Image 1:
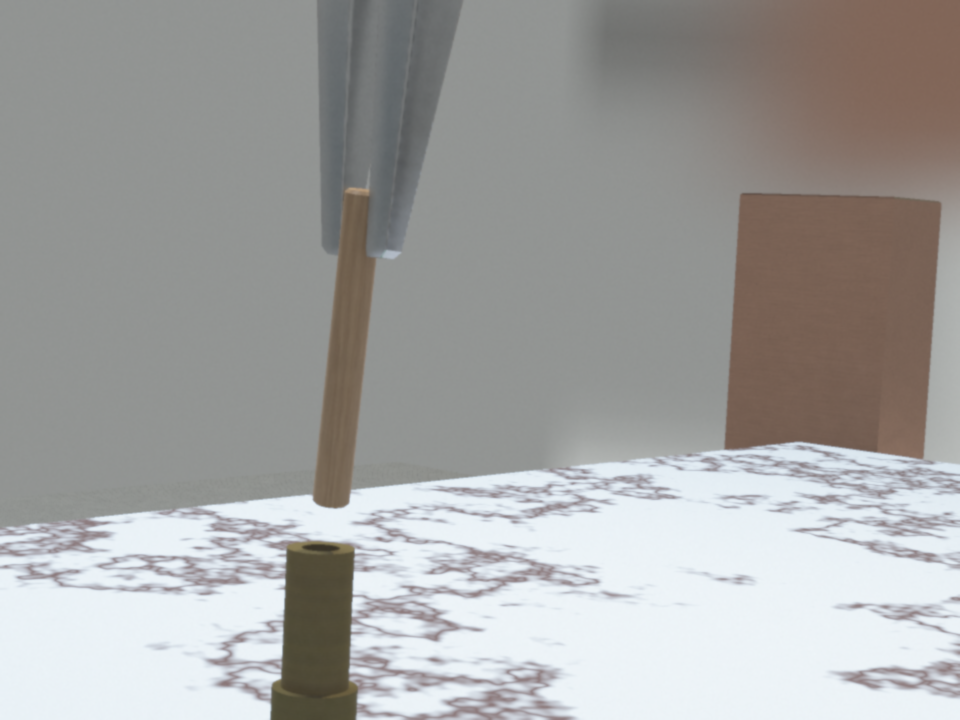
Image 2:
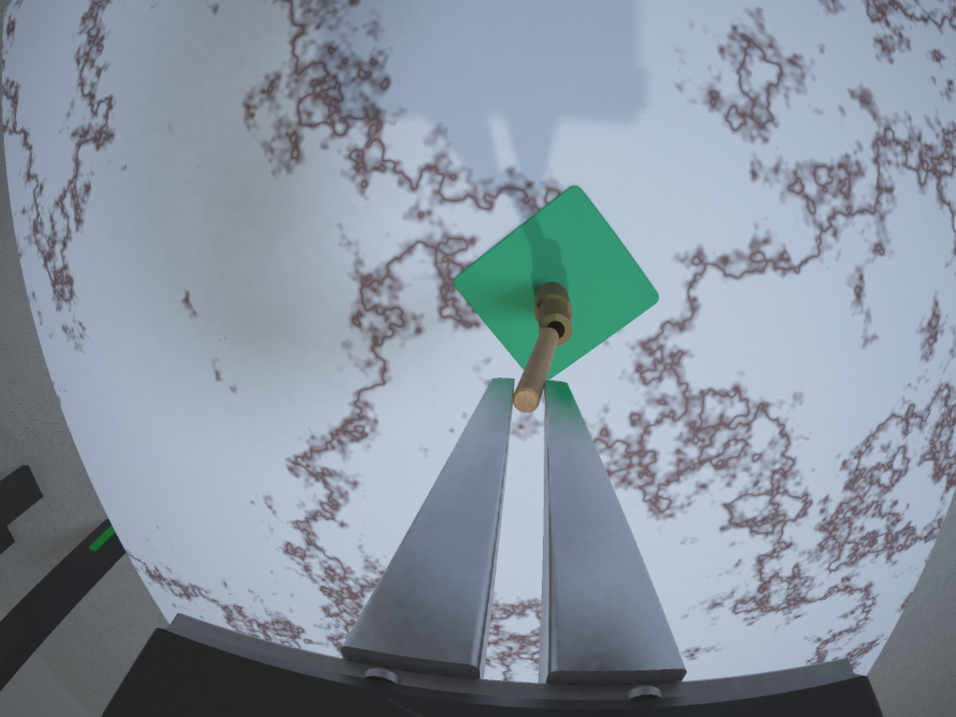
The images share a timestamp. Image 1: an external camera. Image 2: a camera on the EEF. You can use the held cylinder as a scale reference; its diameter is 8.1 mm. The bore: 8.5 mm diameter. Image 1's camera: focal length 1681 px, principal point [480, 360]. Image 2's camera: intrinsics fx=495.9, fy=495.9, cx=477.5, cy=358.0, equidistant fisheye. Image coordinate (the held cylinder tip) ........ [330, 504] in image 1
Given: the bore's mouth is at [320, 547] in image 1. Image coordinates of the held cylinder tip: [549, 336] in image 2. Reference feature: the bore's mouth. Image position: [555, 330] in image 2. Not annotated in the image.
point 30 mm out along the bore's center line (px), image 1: [326, 411]
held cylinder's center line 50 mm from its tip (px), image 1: [355, 276]
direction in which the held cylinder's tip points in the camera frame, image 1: [-0.12, 0.98, 0.17]
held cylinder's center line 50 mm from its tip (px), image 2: [533, 379]
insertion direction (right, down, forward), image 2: [0.12, -0.33, 0.94]
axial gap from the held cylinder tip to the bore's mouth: 10.0 mm
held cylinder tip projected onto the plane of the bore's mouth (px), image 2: [548, 329]
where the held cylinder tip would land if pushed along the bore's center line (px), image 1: [328, 550]
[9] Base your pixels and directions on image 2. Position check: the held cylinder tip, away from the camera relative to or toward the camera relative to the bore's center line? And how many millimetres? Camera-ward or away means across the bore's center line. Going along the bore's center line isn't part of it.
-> toward, 0.5 mm
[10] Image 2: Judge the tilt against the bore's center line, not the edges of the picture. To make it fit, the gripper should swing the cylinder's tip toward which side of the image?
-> Left
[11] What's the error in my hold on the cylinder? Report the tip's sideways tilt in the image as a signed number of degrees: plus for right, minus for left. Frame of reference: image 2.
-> 7°
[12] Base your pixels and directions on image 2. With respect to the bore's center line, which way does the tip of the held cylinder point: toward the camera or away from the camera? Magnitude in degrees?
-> away, 1°
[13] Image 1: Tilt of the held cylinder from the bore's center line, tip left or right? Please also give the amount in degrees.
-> left, 3°
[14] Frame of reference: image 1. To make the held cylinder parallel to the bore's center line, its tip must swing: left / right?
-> right
